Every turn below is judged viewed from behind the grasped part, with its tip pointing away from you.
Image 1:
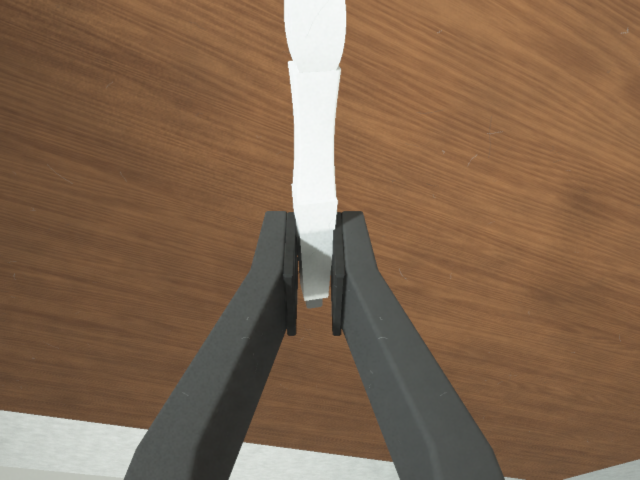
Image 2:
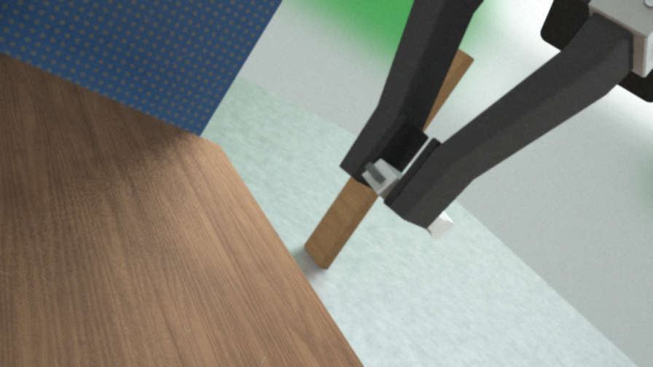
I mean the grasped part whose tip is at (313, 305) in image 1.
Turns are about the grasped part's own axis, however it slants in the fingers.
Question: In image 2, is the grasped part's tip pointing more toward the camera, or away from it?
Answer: Toward

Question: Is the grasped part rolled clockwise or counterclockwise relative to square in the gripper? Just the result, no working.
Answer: Counterclockwise

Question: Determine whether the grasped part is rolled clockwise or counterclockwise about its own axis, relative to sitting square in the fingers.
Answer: Counterclockwise
